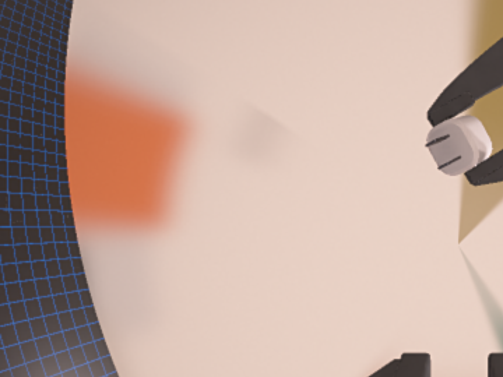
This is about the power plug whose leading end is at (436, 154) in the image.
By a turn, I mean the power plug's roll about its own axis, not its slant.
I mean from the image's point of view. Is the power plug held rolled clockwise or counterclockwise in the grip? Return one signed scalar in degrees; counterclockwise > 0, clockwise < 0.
-5.0
